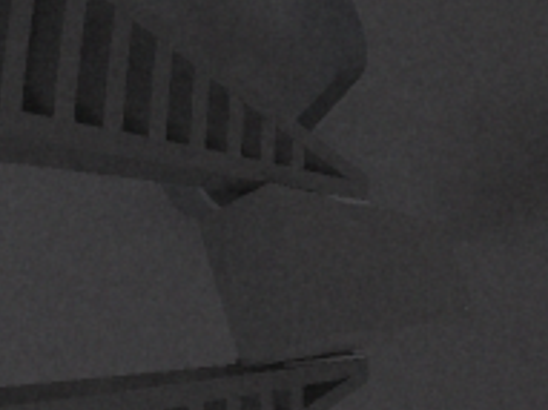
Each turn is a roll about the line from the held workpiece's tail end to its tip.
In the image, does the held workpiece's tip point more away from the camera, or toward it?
Away
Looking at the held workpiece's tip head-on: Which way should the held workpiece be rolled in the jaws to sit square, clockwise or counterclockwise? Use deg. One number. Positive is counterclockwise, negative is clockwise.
21
